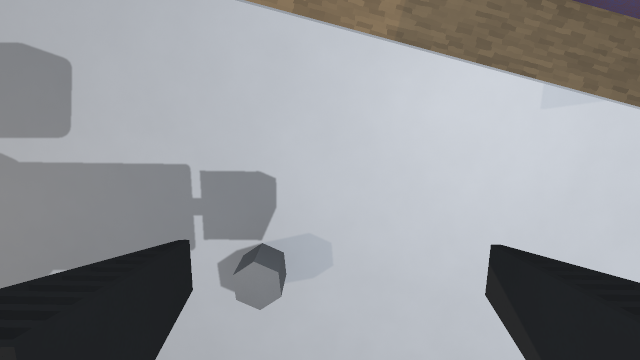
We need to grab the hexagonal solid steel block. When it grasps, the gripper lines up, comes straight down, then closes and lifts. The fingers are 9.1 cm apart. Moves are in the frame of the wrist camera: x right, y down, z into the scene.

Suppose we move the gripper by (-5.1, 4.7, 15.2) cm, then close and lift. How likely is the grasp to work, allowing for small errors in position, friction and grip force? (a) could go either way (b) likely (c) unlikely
b

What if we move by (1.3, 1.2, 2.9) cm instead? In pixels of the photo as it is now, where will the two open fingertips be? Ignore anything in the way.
(251, 277) and (487, 281)

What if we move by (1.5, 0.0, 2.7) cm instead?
(256, 248) and (495, 252)

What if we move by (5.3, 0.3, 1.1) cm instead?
(358, 267) and (629, 271)

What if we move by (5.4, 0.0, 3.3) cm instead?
(356, 245) and (587, 249)
